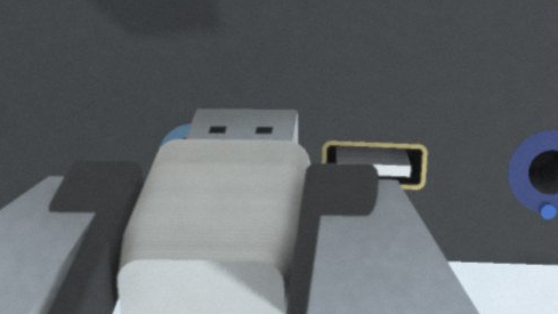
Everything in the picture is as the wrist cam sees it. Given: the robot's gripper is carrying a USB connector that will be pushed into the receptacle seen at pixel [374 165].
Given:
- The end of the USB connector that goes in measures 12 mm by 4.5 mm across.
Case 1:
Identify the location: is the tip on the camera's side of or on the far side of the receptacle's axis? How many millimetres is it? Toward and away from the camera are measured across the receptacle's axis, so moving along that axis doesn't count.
camera's side, 8 mm
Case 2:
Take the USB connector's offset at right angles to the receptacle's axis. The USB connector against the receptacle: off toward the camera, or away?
toward the camera
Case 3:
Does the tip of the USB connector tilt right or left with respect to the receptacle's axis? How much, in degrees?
right, 3.1 deg
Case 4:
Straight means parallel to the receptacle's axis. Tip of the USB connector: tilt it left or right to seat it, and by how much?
Left by 3.1°
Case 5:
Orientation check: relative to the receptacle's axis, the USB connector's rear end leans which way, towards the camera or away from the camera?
away
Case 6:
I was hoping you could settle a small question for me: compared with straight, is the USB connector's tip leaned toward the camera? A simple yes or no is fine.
Yes
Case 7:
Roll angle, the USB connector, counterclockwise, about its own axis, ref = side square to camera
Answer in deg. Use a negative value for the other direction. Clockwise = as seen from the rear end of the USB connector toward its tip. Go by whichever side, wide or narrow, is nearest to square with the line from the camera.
15.1
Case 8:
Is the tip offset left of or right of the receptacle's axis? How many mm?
left, 16 mm
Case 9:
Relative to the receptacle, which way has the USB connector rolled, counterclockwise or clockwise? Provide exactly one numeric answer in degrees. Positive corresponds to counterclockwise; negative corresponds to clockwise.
3.1
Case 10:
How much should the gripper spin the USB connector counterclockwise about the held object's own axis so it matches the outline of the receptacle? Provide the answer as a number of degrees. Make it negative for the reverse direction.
-3.1
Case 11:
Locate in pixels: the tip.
(247, 125)
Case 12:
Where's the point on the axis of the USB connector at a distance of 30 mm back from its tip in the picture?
(209, 272)
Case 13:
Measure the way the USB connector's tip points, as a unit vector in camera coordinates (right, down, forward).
[0.02, -0.35, 0.94]
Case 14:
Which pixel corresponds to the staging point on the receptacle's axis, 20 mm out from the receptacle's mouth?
(383, 222)
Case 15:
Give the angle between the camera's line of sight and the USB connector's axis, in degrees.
27.7 deg
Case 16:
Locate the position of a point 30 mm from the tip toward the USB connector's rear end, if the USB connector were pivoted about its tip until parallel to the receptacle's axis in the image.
(226, 218)
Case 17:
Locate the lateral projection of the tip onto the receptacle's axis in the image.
(378, 190)
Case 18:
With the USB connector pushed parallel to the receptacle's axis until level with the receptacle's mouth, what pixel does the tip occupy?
(252, 104)
